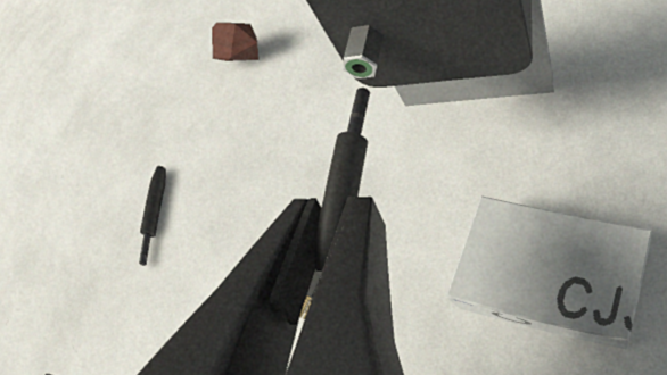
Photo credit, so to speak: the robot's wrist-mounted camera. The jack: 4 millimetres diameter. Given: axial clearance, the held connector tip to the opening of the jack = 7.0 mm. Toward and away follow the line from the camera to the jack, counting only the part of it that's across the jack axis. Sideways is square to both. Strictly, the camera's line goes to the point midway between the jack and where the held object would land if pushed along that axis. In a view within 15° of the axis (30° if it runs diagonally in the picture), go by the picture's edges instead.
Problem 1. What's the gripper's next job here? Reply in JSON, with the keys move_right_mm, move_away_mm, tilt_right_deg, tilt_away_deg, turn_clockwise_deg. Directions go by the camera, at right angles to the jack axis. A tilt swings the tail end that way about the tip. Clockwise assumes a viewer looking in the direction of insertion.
{"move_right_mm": -2.3, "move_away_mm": 1.3, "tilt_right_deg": 2, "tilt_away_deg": -1, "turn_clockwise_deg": 0}
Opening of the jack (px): (358, 68)
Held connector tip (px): (363, 90)
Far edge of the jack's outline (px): (358, 72)
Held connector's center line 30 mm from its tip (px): (339, 204)
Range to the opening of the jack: 13.4 cm
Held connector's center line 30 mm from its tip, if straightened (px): (343, 204)
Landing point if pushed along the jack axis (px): (368, 67)
